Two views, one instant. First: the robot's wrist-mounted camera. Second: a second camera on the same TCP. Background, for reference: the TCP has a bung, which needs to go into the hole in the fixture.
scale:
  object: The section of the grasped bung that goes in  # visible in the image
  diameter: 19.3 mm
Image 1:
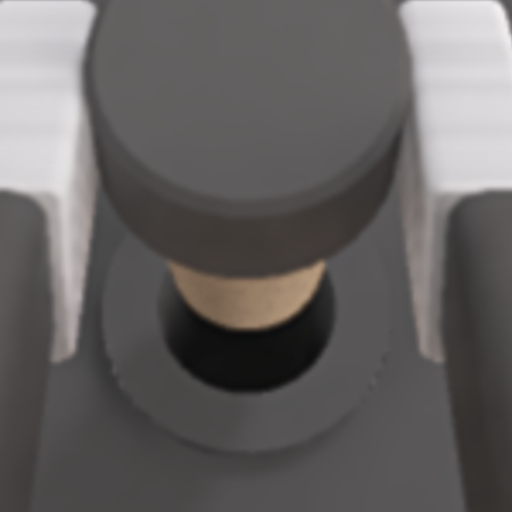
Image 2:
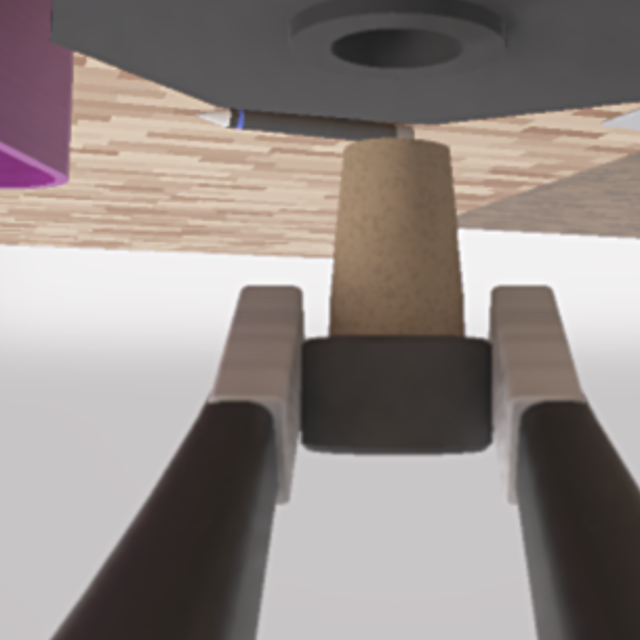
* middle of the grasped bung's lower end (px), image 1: (246, 255)
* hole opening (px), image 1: (246, 306)
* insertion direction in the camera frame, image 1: [0.00, 0.52, 0.85]
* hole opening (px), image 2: (397, 49)
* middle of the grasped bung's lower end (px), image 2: (397, 149)
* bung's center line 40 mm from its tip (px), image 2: (396, 429)
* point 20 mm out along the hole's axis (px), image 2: (397, 184)
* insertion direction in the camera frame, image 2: [0.00, -0.99, 0.12]
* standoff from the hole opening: 15 mm
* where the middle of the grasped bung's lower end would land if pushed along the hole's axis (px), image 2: (397, 49)
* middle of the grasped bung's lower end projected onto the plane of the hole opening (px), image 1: (246, 306)
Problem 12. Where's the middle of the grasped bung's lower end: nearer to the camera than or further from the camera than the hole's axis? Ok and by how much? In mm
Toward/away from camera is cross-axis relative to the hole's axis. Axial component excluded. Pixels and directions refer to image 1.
0 mm
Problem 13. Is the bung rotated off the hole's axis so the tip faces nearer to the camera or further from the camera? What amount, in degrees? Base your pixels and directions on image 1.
0°
